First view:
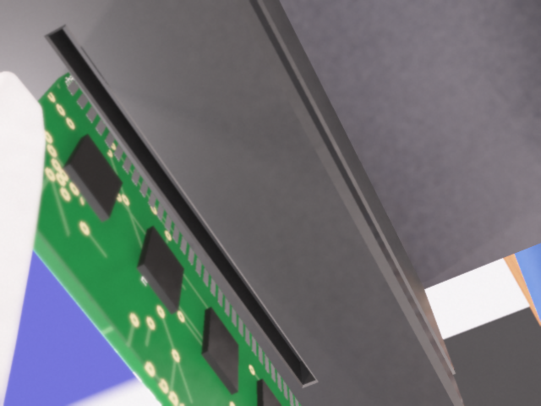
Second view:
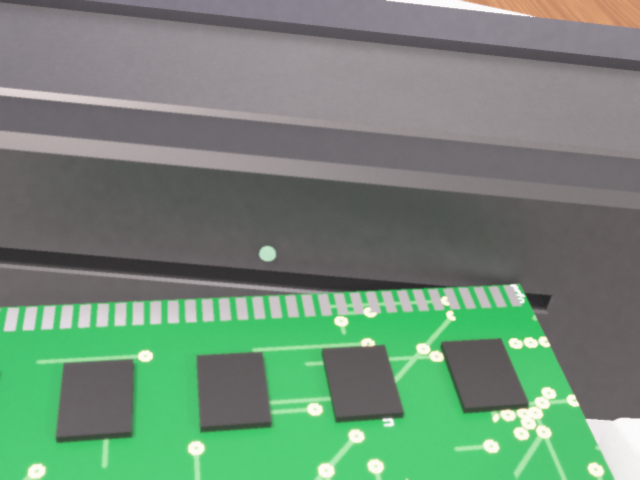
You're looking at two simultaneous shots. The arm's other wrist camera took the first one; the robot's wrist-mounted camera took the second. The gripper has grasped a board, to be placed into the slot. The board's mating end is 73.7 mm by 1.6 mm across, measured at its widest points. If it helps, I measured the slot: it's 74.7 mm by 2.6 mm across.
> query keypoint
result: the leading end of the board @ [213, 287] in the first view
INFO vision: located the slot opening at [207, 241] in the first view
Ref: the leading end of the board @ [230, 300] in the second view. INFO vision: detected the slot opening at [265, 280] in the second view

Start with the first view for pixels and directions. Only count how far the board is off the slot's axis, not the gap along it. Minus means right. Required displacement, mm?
1.0 mm

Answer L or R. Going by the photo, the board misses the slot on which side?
R

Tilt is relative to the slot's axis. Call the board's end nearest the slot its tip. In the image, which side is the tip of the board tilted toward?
Right

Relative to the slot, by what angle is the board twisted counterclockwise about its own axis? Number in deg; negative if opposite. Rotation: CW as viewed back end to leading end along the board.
2

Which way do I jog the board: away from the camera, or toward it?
toward

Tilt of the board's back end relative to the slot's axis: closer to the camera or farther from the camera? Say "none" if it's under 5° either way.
closer
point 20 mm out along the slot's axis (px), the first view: [205, 337]
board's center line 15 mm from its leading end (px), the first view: [208, 349]
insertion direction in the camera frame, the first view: [-0.06, -0.57, 0.82]
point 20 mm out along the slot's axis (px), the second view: [255, 398]
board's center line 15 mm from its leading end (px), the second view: [240, 399]
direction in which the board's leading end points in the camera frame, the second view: [-0.15, -0.65, 0.75]
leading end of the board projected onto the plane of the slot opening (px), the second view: [234, 270]
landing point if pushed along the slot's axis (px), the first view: [213, 262]

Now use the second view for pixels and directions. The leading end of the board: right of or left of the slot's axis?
left

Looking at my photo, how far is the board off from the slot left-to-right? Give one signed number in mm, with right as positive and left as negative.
-4.0 mm
